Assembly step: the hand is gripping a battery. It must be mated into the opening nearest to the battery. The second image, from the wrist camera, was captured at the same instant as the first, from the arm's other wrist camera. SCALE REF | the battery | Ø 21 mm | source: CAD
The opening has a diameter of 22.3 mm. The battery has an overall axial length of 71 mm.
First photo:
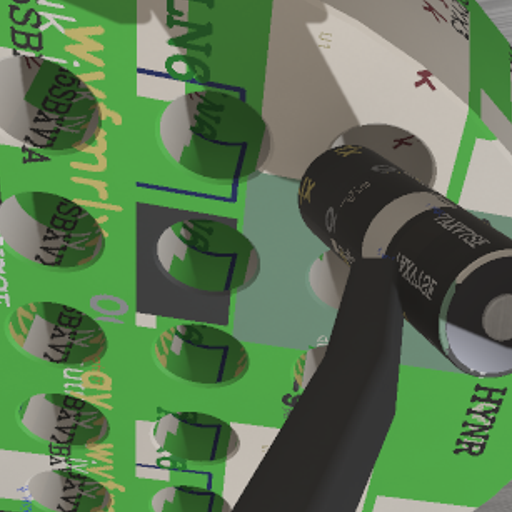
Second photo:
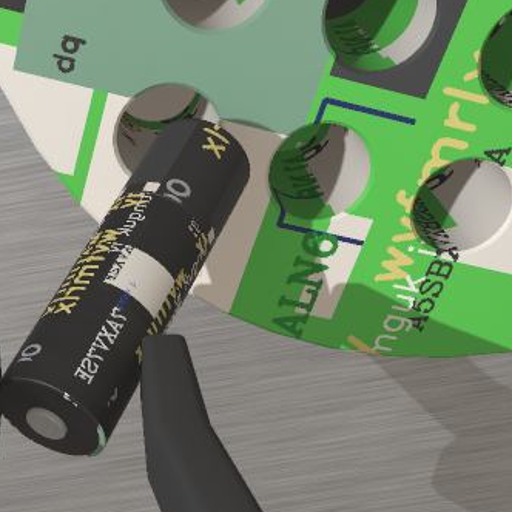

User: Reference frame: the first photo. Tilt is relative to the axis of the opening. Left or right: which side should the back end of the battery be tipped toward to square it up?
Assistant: Left

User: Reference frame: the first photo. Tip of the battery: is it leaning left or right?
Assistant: Left.

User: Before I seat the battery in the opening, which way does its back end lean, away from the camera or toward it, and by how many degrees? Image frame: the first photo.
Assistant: Toward the camera, by 26 degrees.

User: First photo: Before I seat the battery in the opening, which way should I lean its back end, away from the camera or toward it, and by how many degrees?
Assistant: Away from the camera, by 26 degrees.

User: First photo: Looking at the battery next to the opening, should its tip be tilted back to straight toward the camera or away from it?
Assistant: Its tip should be tilted back toward the camera.

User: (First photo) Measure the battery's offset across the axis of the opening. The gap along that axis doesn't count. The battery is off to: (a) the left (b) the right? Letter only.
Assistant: a

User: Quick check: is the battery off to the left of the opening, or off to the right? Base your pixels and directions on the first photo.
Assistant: It's off to the left.
